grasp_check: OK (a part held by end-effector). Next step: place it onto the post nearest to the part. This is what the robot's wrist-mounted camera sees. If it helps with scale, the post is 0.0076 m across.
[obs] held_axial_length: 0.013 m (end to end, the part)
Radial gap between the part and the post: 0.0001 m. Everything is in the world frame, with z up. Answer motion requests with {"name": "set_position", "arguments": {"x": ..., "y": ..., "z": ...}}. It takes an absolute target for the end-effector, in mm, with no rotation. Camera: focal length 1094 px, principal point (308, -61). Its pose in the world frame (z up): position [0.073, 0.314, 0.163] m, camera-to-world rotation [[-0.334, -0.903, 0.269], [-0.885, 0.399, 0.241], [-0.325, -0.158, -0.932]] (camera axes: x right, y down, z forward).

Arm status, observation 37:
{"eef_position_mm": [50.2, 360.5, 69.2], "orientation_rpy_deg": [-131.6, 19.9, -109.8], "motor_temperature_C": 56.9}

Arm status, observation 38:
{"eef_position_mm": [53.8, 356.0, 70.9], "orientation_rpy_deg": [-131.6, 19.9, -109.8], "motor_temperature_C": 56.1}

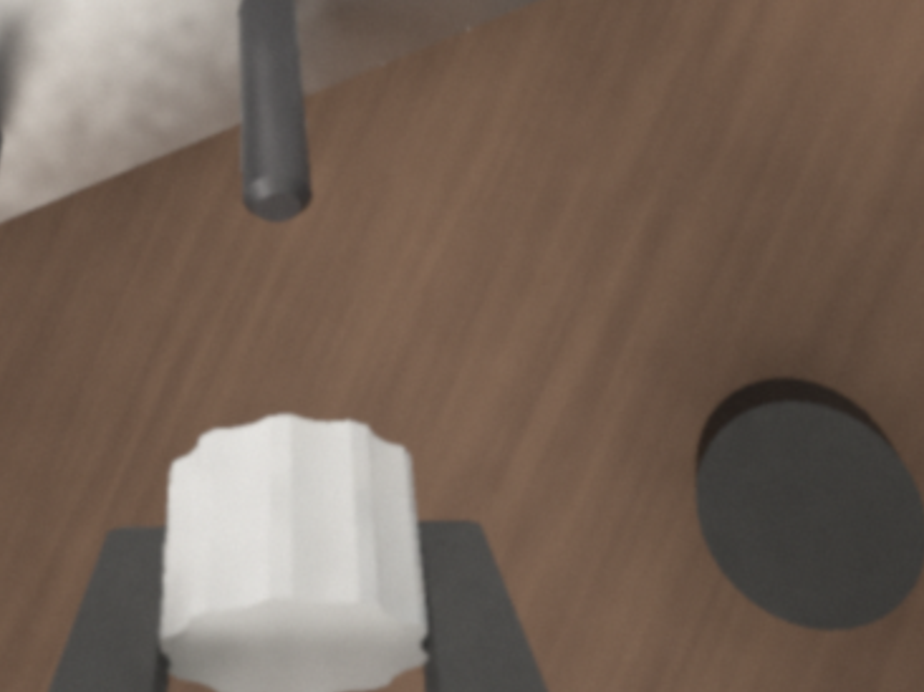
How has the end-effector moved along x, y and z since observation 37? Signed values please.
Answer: [3.6, -4.5, 1.7]

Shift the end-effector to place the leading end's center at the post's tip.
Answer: {"name": "set_position", "arguments": {"x": 76.3, "y": 356.5, "z": 52.1}}

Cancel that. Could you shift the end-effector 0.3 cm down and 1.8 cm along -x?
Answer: {"name": "set_position", "arguments": {"x": 35.8, "y": 356.0, "z": 67.9}}
